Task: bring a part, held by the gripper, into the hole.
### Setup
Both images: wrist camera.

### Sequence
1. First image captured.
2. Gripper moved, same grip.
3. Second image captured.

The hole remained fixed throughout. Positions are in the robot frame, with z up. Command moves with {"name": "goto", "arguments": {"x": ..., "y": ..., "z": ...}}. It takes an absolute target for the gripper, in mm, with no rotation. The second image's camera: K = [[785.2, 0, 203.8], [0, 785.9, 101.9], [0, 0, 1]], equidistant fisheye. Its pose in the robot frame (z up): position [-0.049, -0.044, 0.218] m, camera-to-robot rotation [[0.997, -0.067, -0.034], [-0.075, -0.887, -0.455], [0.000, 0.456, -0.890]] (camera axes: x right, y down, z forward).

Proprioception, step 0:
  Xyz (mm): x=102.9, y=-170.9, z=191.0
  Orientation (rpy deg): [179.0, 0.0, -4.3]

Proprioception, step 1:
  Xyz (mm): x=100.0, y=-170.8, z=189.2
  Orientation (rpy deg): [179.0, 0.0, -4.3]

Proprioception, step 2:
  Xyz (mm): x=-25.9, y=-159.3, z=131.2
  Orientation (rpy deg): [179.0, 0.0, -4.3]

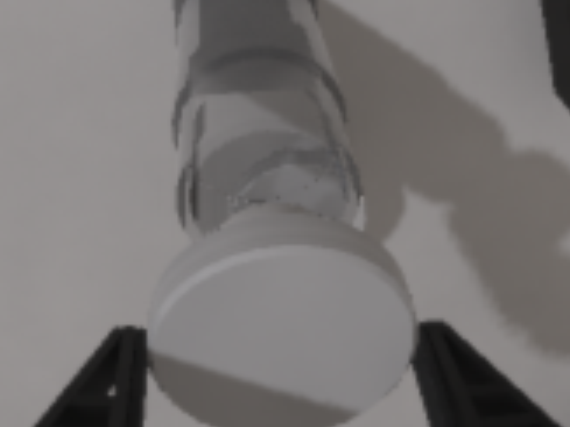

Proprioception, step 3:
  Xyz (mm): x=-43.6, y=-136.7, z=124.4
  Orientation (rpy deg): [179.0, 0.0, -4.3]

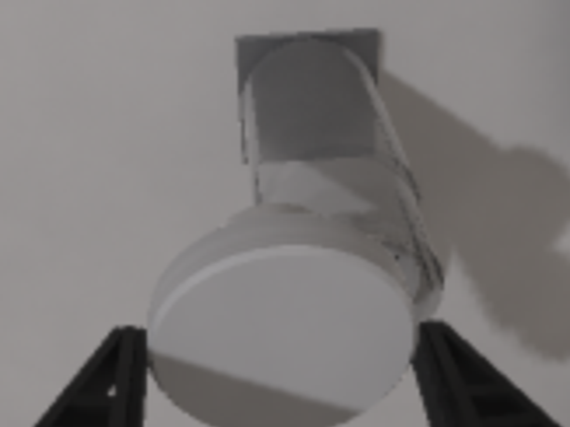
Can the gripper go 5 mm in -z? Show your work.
Now at x=-43.6, y=-136.7, z=124.4
Move by x=0.0, y=0.0, z=-5.0
x: -43.6 + 0.0 = -43.6
y: -136.7 + 0.0 = -136.7
z: 124.4 - 5.0 = 119.4
So: {"name": "goto", "arguments": {"x": -43.6, "y": -136.7, "z": 119.4}}
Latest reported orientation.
[179.0, 0.0, -4.3]
